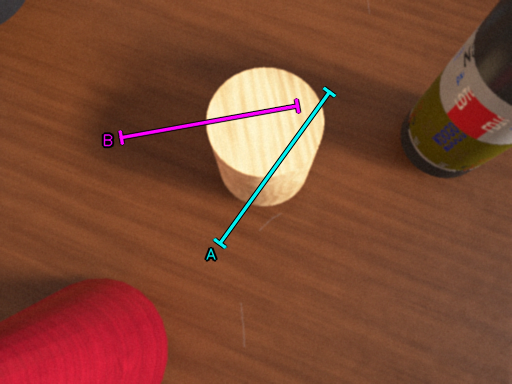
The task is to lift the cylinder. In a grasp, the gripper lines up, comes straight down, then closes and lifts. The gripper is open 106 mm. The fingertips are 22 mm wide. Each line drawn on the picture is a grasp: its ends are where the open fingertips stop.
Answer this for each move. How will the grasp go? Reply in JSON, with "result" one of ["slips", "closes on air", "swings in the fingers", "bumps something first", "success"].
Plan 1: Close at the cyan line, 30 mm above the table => {"result": "success"}
